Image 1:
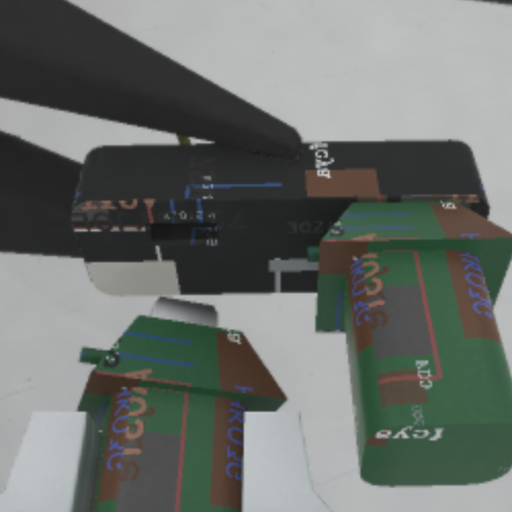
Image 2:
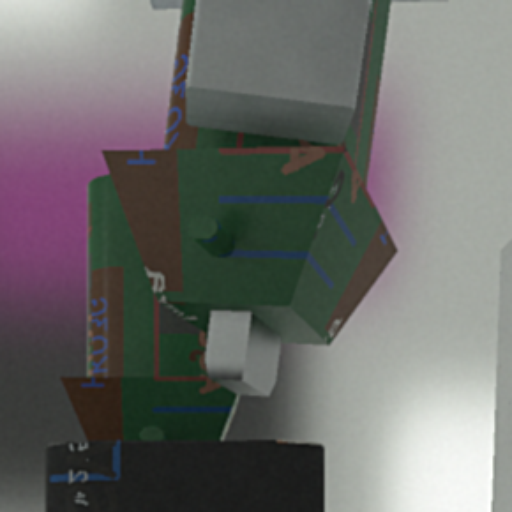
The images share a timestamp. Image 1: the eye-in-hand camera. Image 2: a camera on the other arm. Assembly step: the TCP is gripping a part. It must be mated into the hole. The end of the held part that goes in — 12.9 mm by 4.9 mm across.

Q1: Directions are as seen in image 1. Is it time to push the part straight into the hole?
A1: No. Tilt the part's rear end 8 degrees nearer to the camera, pivoting on its tip. Twist it 20 degrees anticlockwise, as seen from its rear end. Move the part 1.4 mm to the left and 11.7 mm nearer to the camera. Then slide it straight in.
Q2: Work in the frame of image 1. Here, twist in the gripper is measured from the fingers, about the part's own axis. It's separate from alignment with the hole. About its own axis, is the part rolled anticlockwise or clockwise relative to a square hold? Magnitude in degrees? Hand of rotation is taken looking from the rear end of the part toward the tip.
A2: clockwise, 20 degrees
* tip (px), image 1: [184, 305]
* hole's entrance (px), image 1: [184, 234]
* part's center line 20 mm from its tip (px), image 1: [175, 401]
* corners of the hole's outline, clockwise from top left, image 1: [148, 225], [216, 224], [218, 242], [152, 243]
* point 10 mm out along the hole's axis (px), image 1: [180, 273]
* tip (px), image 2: [239, 387]
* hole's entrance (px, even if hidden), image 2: [142, 459]
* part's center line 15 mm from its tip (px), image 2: [255, 265]
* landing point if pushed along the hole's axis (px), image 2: [240, 458]
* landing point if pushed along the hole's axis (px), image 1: [187, 271]
